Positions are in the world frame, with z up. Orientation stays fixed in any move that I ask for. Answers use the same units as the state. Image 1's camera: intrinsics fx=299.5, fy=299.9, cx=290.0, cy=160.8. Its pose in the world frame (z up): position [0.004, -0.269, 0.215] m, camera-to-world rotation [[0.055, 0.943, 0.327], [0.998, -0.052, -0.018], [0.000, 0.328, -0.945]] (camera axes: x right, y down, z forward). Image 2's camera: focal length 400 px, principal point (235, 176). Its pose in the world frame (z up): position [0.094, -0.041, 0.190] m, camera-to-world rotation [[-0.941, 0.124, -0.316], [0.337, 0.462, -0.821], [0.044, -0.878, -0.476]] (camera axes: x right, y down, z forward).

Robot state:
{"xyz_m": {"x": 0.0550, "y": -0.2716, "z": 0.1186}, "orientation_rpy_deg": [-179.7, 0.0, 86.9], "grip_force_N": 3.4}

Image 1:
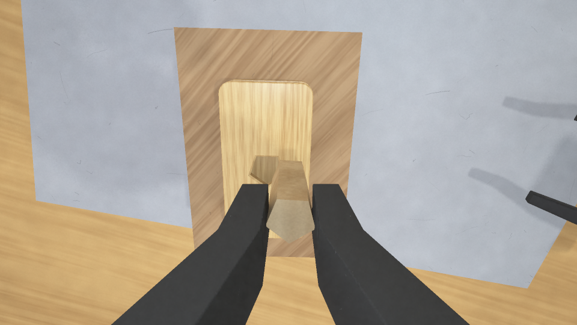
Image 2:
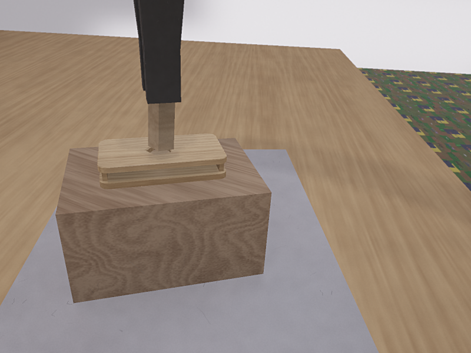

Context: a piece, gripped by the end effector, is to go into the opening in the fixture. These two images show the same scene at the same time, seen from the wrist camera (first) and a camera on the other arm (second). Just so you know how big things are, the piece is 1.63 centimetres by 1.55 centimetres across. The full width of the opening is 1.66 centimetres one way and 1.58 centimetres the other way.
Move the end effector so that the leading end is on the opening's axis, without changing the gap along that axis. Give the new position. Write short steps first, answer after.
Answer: Now at {"x": 0.0550, "y": -0.2716, "z": 0.1186}
Move by {"x": 0.0001, "y": -0.0114, "z": 0.0000}
x: 0.0550 + 0.0001 = 0.0551
y: -0.2716 - 0.0114 = -0.2830
z: 0.1186 + 0.0000 = 0.1186
Final answer: {"x": 0.0551, "y": -0.2830, "z": 0.1186}
